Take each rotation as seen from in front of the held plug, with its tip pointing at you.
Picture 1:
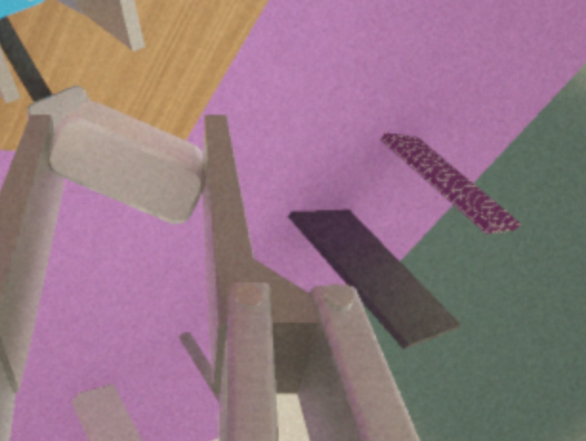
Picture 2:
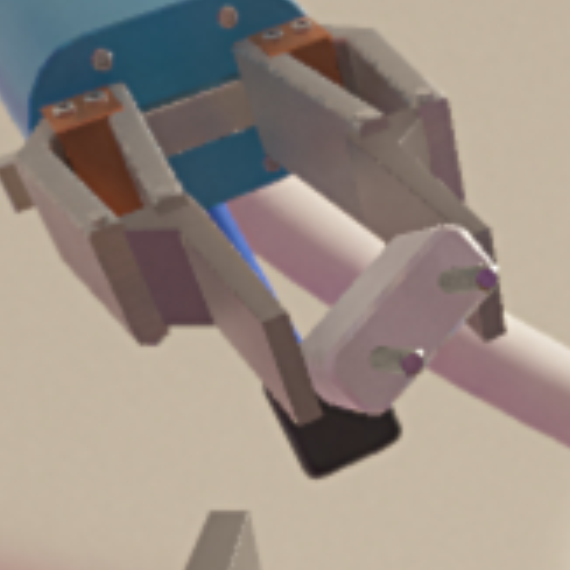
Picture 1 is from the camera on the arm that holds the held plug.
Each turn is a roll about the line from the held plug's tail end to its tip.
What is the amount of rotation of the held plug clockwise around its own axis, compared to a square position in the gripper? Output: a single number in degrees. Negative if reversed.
-24
